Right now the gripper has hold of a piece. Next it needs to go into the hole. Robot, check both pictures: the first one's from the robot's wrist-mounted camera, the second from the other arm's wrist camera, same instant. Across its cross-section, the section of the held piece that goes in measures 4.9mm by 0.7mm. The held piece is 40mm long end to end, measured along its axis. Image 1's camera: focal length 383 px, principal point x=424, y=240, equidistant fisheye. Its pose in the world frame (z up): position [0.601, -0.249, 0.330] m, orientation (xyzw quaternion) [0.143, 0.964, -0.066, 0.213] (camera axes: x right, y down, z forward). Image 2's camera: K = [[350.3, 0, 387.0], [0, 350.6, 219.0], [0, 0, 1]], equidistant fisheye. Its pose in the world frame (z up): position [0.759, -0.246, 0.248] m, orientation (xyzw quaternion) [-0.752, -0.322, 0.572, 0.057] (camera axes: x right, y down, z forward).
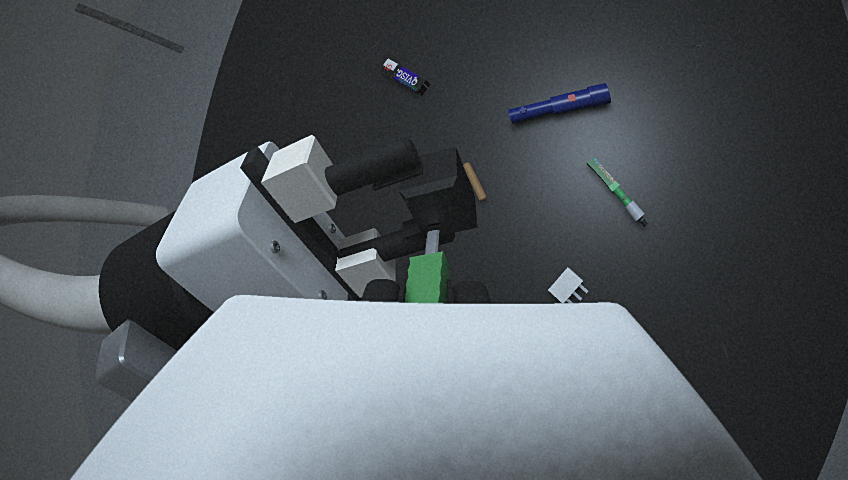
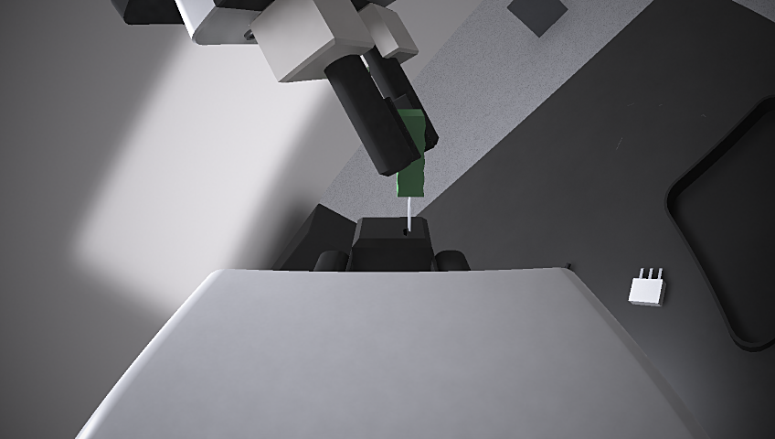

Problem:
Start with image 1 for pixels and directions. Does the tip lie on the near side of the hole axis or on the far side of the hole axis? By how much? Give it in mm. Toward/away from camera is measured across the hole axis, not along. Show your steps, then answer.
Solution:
Image 1: tip at x=433, y=231, hole at x=433, y=224
Image 2: tip at x=409, y=228, hole at x=405, y=231
Let g be the gap along the axis, d the offset away from image 1's camera, and s the offset to the right in image 1
s ≈ -0.2 mm
In image 1 it looks 2.4 mm out along the axis: 0.72 g + 0.69 d = 2.4
In image 2 it looks 1.2 mm out along the axis: 0.89 g - 0.15 d + 0.43 s = 1.2
Solving: g = 1.7 mm, d = 1.7 mm
=> Far side, 1.7 mm
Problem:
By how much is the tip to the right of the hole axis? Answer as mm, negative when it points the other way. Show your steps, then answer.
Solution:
Tip at x=433, y=231, hole at x=433, y=224
Gap along the axis ≈ 1.8 mm
Pushed straight in, it lands at x=433, y=227
Its miss has a component of 0.7 px left
Scale that way ≈ 2.65 px/mm
Offset = 0.7 / 2.65 = 0.3 mm
=> -0.3
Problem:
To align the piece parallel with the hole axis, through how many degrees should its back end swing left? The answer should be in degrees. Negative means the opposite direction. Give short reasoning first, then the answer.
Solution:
Tip at x=433, y=231
30 mm back along its center line: x=426, y=298
If it were straight, that would be at x=430, y=298
The difference has a component of 4.4 px left
At about 3.07 px/mm, that's 4.4 / 3.07 = 1.4 mm
Its back end leans asin(1.4 / 30) = 3° that way, so its tip points right
=> -3
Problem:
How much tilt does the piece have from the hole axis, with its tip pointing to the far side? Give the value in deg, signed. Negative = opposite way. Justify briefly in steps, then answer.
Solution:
If it were straight, the piece would be seen about 47° from end-on
It's seen about 48° from end-on
Its back end leans 48 - 47 = 1° to the far side, so its tip points to the near side
=> -1
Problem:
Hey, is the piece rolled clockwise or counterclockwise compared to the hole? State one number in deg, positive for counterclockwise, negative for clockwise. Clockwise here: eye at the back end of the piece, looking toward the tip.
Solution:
+1
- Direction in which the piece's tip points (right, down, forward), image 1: [0.09, -0.75, 0.65]
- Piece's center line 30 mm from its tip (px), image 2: x=409, y=143
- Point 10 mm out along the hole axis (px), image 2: x=405, y=205
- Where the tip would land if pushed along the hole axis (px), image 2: x=409, y=233
